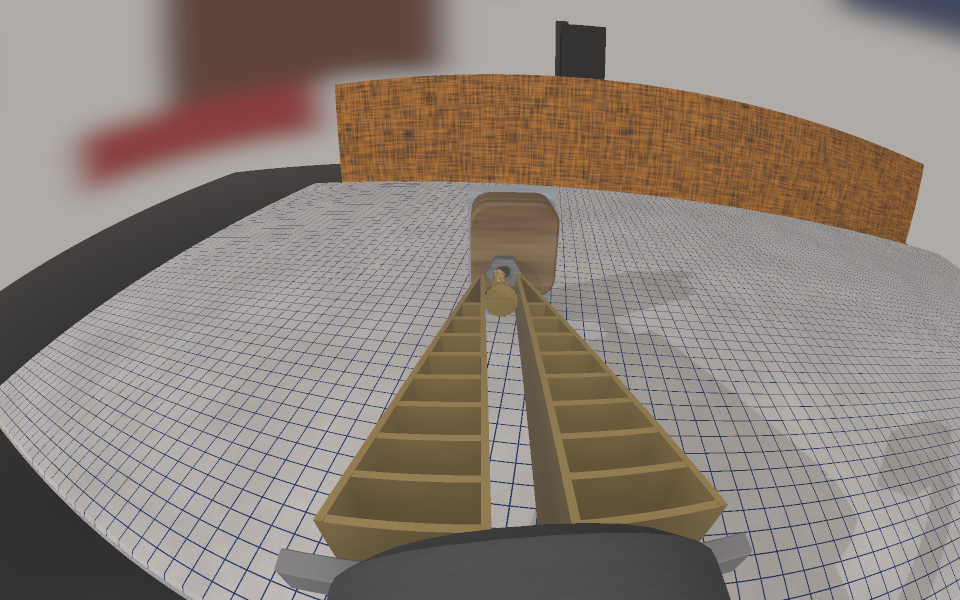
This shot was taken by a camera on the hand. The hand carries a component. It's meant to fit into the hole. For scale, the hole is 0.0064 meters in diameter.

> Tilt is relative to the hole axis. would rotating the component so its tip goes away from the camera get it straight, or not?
no

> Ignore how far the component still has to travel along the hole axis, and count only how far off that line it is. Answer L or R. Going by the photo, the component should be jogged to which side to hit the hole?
R

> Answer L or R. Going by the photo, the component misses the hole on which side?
L
